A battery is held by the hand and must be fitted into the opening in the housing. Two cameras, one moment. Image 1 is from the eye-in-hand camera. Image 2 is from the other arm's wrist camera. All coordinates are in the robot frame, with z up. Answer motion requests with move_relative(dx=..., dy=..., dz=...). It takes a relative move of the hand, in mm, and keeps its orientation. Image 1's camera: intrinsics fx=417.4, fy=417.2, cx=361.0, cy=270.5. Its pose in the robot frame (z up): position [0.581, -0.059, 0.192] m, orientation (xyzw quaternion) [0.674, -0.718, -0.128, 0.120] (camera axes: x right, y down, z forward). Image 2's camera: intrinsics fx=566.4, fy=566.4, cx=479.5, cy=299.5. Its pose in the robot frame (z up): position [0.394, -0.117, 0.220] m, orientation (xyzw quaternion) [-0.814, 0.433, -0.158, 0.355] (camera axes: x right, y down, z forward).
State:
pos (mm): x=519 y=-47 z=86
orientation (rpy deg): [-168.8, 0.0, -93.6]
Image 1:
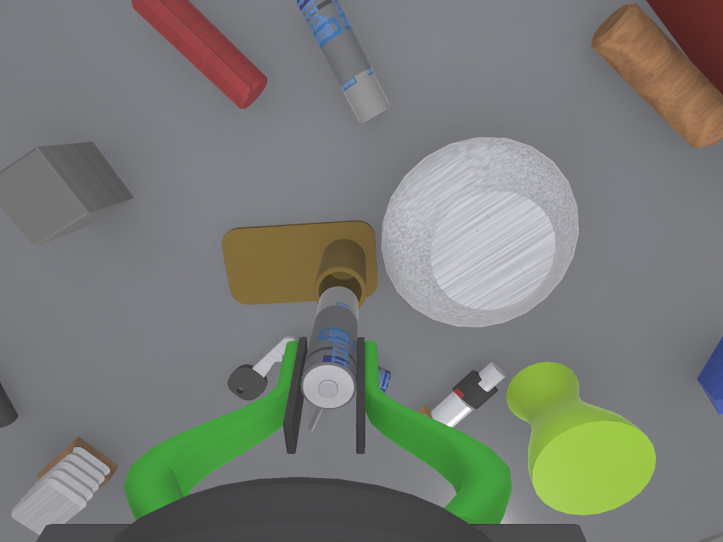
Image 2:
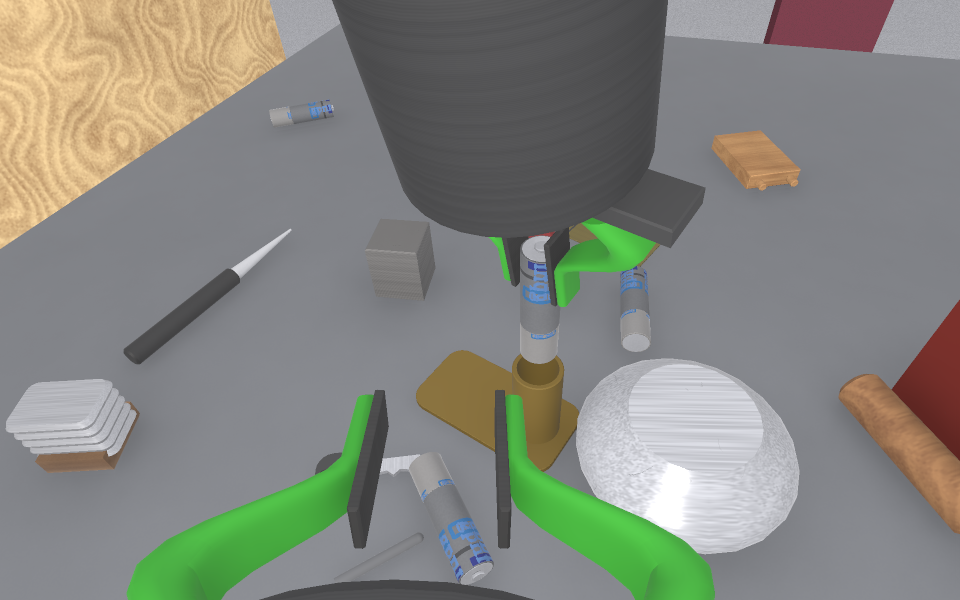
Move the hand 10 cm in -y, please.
move_relative(dx=0, dy=-100, dz=0)

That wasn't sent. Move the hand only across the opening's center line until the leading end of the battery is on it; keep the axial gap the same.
move_relative(dx=0, dy=0, dz=0)
